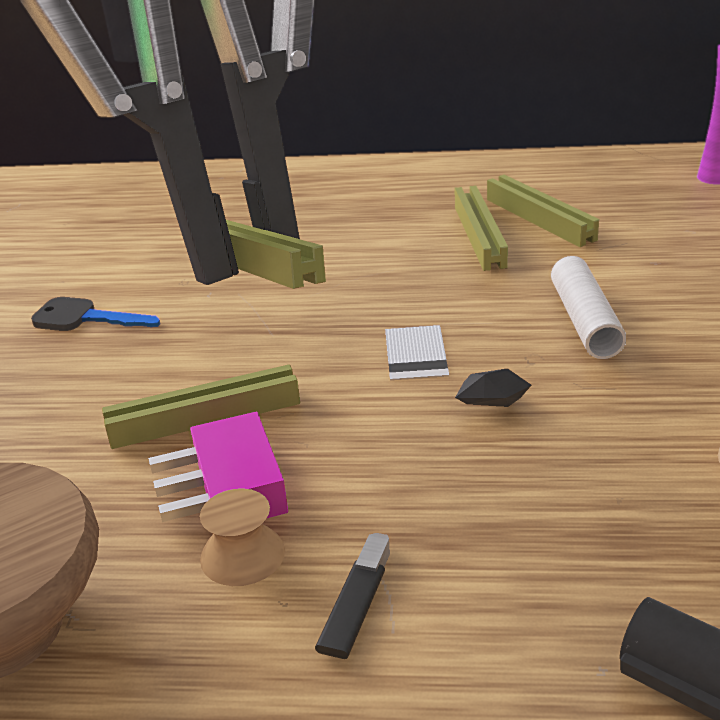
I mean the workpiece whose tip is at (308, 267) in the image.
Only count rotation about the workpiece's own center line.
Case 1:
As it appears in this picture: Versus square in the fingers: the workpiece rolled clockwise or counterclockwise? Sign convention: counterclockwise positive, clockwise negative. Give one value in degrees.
-8

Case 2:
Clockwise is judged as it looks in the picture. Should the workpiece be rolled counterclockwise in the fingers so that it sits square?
yes

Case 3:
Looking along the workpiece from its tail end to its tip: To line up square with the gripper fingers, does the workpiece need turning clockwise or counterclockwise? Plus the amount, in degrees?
8 degrees clockwise
